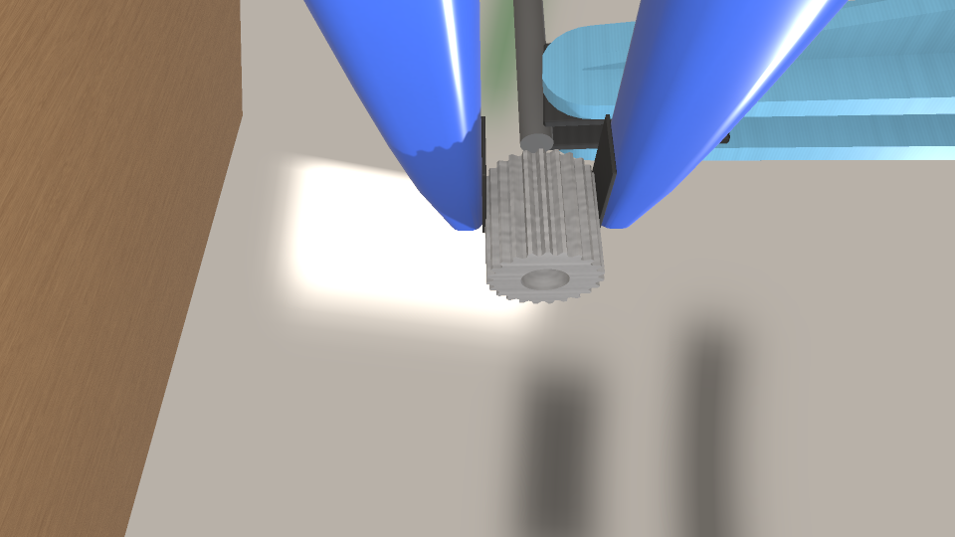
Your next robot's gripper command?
It's lined up and straight, so slide it straight on.

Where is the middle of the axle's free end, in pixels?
[536, 144]

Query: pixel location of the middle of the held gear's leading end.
[539, 181]

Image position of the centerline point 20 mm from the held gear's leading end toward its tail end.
[544, 271]

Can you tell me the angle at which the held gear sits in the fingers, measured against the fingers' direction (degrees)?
90 degrees

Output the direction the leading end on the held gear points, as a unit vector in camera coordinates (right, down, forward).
[-0.02, -0.89, 0.45]

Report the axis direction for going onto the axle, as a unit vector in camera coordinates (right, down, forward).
[-0.01, -0.89, 0.45]

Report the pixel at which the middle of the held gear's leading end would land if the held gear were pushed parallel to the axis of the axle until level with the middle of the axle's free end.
[536, 144]
